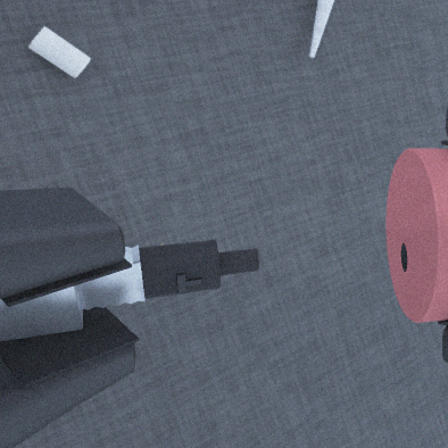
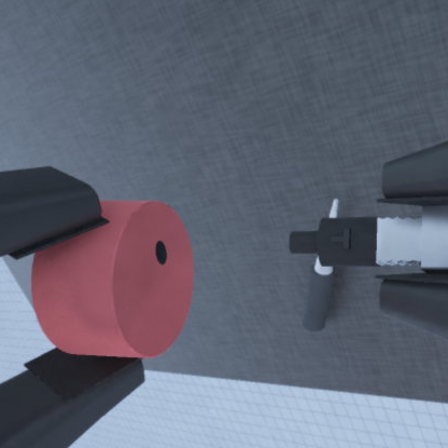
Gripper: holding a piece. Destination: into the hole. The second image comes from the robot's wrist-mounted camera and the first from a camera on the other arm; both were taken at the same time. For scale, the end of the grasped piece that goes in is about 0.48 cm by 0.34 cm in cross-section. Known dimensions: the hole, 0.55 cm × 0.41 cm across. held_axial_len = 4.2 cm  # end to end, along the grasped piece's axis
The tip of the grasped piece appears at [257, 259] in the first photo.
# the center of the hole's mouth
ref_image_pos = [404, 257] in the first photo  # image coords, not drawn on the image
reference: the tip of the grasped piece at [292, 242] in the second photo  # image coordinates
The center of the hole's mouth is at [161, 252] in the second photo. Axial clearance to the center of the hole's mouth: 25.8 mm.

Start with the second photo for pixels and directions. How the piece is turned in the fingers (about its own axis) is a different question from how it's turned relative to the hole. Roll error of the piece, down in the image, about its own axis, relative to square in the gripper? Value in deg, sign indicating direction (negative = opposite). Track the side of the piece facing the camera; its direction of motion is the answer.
-9
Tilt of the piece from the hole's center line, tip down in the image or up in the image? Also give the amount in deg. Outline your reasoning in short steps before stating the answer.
Tip at [292, 242]
30 mm back along its center line: [433, 240]
If it were straight, that would be at [435, 245]
The difference has a component of 4.1 px up in the image
At about 5.03 px/mm, that's 4.1 / 5.03 = 0.8 mm
Its tail end leans asin(0.8 / 30) = 2° that way, so its tip points down in the image
Final answer: 2° down
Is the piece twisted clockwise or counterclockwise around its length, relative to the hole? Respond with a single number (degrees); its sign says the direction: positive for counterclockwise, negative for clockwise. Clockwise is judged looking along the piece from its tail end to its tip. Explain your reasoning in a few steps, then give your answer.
Across its tip, its midline runs from [291, 253] to [292, 231]
Matched to the hole, that would run from [294, 251] to [289, 232]
So it's rolled about 44° clockwise
Final answer: -44
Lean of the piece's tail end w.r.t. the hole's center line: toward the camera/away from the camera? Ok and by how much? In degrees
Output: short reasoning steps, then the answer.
If it were straight, the piece would be seen about 72° from end-on
It's seen about 67° from end-on
Its tail end leans 72 - 67 = 5° toward the camera, so its tip points away from the camera
Final answer: 5° toward
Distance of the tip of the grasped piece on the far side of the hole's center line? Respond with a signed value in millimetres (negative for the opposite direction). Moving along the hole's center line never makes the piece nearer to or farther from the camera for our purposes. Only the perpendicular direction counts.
6.2
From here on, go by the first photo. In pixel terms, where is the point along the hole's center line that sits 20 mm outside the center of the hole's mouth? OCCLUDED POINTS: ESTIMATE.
[295, 263]
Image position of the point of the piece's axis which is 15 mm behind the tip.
[167, 270]
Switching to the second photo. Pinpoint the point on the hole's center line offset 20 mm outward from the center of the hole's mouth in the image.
[254, 254]
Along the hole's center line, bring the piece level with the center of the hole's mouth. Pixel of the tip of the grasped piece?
[176, 240]
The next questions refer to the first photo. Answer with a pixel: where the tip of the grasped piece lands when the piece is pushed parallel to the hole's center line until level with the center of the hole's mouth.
[393, 252]
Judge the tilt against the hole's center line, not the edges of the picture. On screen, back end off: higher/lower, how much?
Lower, 4°
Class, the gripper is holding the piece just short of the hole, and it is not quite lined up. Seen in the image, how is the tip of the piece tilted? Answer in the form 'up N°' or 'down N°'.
up 4°
